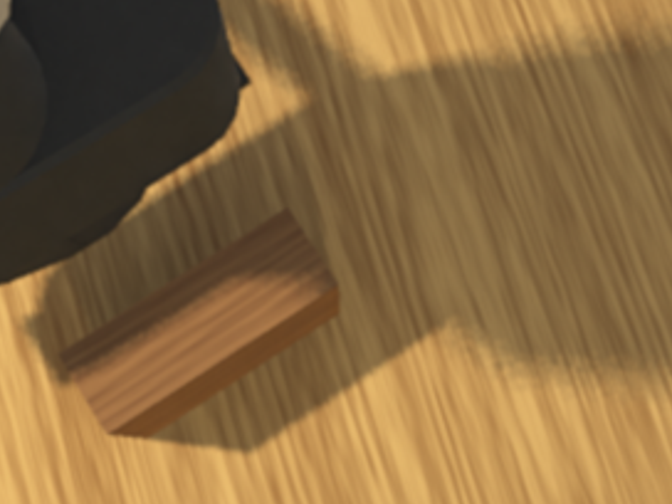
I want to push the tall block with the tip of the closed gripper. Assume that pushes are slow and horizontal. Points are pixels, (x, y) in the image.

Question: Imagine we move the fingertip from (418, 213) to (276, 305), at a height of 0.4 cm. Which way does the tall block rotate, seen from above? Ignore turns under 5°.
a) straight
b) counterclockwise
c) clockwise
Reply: a
